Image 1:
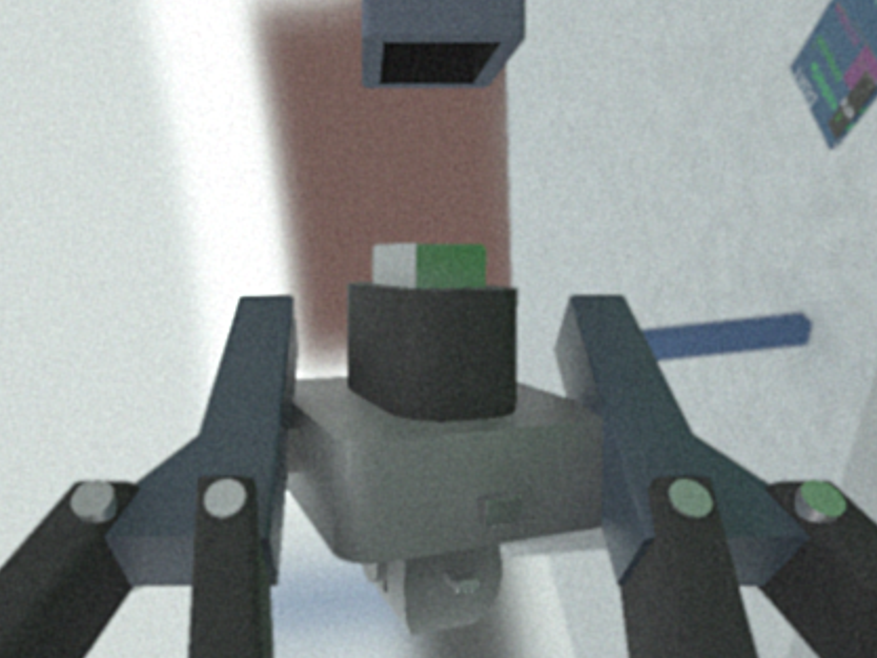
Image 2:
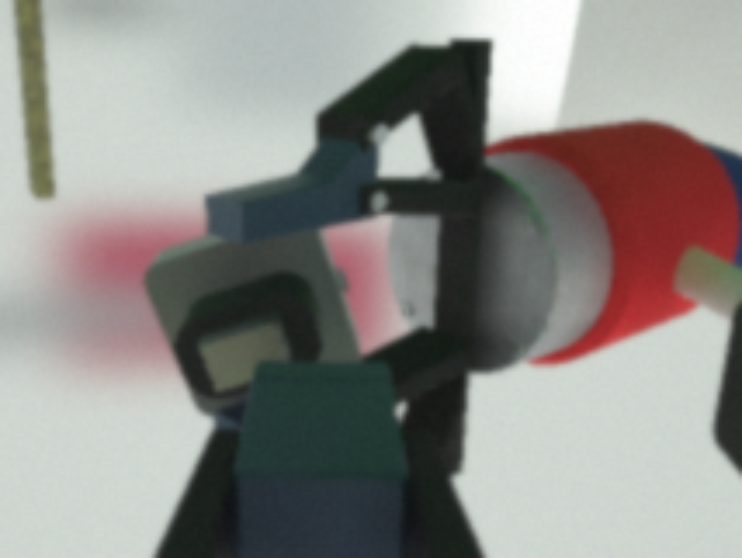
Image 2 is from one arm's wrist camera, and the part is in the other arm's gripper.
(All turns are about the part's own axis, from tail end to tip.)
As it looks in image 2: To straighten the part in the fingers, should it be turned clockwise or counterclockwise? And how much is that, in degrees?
Clockwise, 19 degrees
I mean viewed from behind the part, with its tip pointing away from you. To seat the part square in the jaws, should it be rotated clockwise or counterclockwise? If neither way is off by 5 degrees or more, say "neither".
Counterclockwise
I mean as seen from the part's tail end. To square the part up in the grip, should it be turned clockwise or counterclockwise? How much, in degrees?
Counterclockwise, 19 degrees
